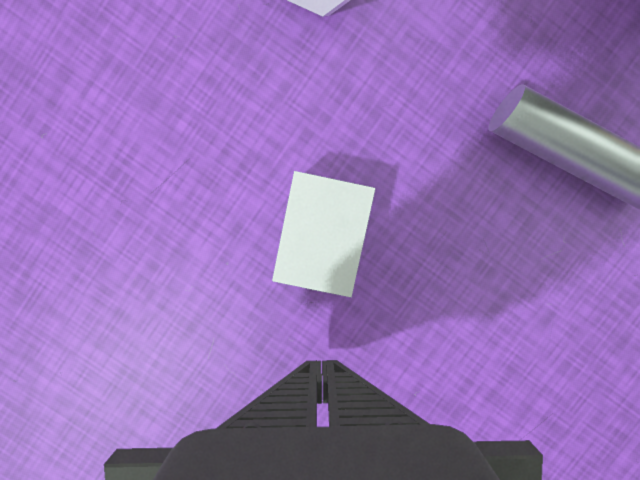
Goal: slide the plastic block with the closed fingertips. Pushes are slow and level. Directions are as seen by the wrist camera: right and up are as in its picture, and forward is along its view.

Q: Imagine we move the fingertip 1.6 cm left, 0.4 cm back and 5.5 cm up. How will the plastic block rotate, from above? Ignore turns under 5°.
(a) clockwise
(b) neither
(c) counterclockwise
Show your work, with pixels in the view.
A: The push goes from (321, 370) to (285, 243).
In the view, it goes mostly up.
The center of mass is at (322, 233).
The push's line passes left of the center of mass.
Pushing up, left of the center of mass, turns it clockwise.
Answer: a

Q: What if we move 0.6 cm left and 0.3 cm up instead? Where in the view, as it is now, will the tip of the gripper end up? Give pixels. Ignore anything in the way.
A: (309, 362)

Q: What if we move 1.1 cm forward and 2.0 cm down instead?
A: (321, 403)
